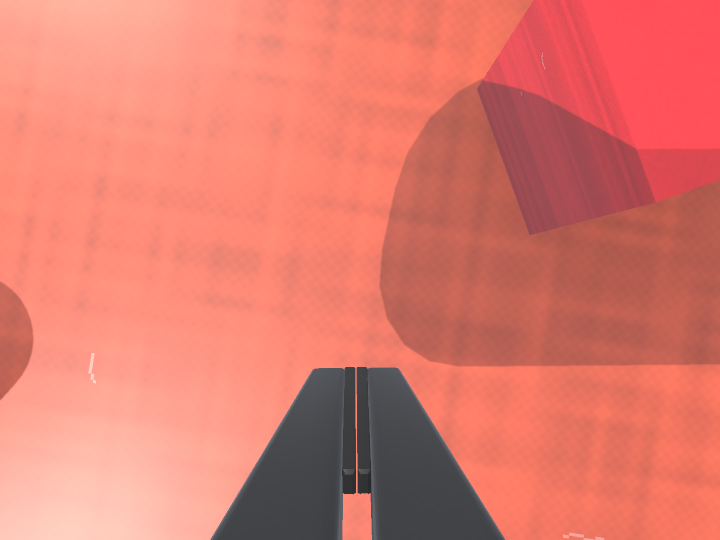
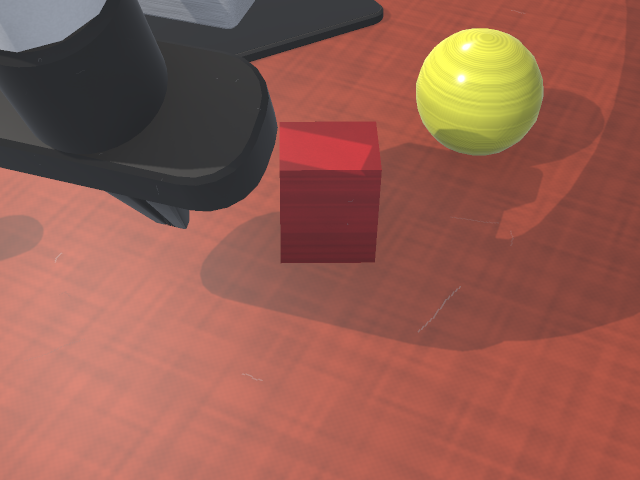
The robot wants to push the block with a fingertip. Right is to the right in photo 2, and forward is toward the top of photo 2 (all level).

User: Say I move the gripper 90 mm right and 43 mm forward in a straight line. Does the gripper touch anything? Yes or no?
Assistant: Yes
